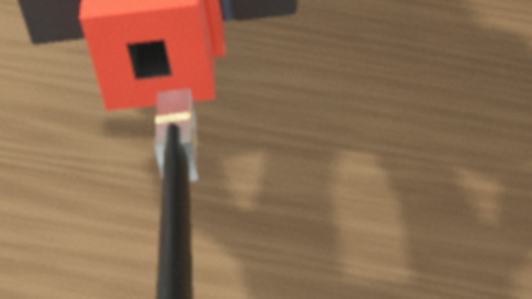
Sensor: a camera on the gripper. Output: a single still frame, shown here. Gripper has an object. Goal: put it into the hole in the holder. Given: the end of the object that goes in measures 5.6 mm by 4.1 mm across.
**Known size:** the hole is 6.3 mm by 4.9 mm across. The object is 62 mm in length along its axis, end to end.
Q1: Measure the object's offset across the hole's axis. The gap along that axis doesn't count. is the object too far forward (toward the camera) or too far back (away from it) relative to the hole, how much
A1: too far forward, 1 mm

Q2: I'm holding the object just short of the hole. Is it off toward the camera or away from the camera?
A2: It's off toward the camera.

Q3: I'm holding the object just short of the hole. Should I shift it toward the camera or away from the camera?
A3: I should shift it away from the camera.

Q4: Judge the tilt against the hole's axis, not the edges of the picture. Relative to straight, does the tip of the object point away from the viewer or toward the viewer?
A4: away

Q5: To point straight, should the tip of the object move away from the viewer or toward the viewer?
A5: toward

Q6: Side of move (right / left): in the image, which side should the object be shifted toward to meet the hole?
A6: Left

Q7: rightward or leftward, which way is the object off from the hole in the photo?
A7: rightward
